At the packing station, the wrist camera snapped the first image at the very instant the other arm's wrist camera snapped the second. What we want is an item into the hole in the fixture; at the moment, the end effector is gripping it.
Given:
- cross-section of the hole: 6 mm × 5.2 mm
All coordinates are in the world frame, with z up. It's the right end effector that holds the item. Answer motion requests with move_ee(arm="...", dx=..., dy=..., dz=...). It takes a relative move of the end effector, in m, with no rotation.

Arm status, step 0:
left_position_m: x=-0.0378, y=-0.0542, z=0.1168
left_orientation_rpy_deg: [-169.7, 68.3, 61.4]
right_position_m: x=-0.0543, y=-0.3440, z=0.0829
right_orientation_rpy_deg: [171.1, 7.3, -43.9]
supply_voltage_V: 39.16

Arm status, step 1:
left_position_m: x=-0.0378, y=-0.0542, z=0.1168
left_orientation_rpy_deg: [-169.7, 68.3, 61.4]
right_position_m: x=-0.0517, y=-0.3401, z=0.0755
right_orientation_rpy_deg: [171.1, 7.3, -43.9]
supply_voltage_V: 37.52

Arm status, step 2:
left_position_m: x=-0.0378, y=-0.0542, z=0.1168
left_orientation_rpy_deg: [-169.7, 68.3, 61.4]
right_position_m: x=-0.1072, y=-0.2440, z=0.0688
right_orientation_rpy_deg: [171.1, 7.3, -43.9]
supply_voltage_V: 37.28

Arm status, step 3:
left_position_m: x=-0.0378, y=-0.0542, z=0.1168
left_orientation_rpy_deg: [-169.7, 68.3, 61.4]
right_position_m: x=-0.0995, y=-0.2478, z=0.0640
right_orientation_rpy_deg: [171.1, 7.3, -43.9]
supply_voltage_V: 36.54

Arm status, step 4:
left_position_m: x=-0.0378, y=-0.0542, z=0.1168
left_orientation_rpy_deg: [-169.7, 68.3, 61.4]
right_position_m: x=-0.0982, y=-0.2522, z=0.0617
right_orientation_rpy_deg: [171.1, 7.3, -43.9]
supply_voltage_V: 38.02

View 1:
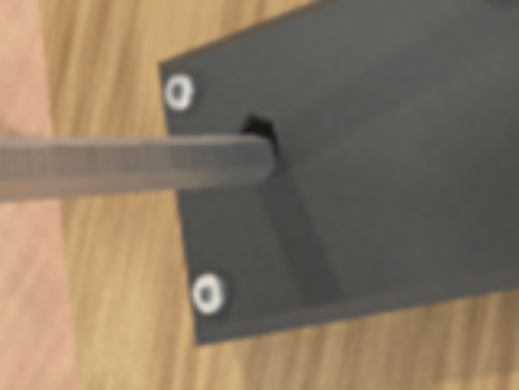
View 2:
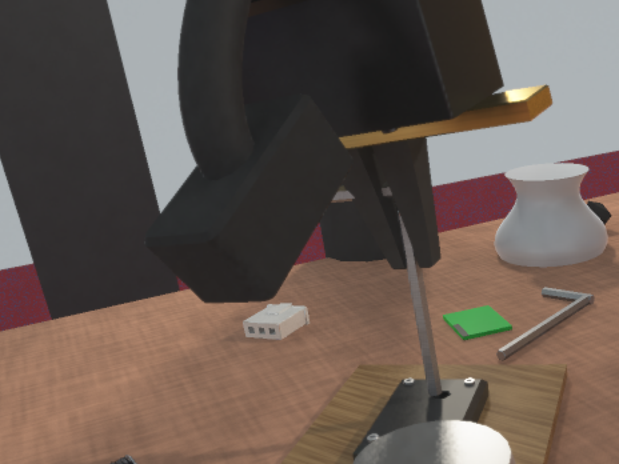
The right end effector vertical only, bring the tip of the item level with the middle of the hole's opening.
move_ee(arm="right", dx=0.0000, dy=0.0000, dz=-0.0008)
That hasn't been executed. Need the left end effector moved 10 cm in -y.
move_ee(arm="left", dx=0.0000, dy=-0.1000, dz=0.0000)
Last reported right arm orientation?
[171.1, 7.3, -43.9]
